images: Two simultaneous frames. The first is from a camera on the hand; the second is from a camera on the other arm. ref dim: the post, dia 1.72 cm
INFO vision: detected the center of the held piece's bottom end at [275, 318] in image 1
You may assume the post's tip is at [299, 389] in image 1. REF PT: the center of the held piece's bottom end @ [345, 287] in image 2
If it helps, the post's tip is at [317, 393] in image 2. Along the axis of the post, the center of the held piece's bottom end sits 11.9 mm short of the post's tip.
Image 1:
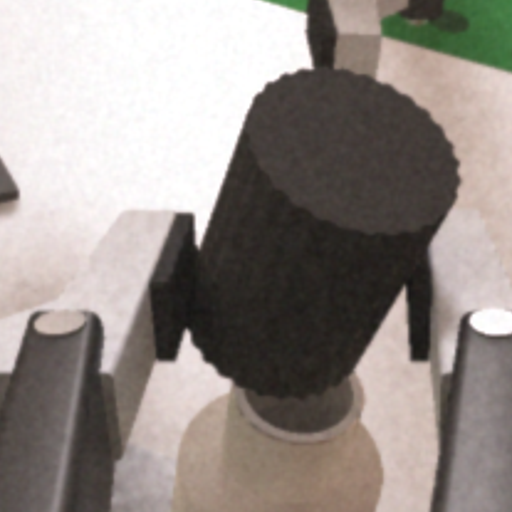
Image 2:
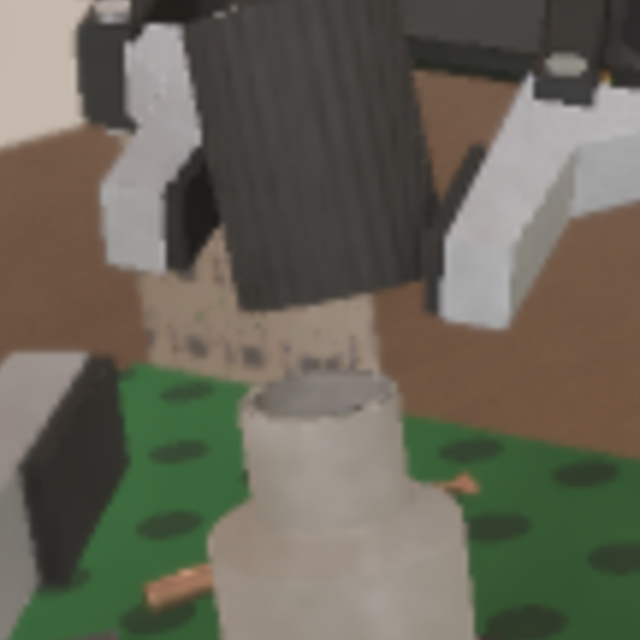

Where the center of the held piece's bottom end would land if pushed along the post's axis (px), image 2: [357, 394]
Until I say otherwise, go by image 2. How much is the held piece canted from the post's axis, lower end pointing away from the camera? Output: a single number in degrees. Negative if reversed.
-9
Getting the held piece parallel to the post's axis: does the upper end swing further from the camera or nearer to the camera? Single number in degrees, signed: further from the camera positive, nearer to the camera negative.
-9
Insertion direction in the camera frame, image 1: [-0.19, 0.71, 0.68]
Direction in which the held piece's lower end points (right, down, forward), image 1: [-0.33, 0.59, 0.73]
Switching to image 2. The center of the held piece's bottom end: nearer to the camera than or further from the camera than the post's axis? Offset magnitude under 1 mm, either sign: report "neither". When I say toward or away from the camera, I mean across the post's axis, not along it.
Nearer
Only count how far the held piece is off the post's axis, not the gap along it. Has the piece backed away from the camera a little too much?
No
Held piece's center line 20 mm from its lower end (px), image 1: [325, 211]
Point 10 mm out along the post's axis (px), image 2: [307, 304]
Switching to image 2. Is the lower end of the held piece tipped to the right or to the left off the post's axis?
Right
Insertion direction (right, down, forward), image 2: [0.06, 0.93, 0.37]
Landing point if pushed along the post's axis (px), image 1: [263, 382]
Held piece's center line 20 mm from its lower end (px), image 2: [306, 100]
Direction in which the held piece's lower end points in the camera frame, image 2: [0.18, 0.96, 0.23]
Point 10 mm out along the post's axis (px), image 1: [311, 336]
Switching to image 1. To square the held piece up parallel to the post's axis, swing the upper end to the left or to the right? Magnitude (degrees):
Left, 9°
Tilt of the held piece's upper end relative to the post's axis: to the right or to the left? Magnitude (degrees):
Right, 9°
